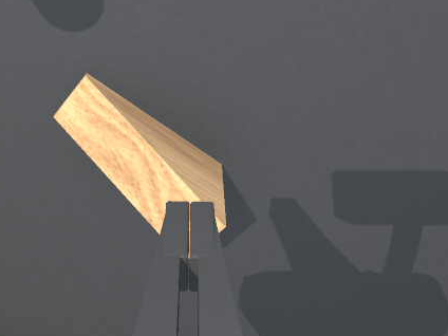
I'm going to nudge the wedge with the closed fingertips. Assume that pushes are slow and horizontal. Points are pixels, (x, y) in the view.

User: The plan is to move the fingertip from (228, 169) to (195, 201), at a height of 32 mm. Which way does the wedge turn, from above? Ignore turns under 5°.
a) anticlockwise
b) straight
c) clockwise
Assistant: c
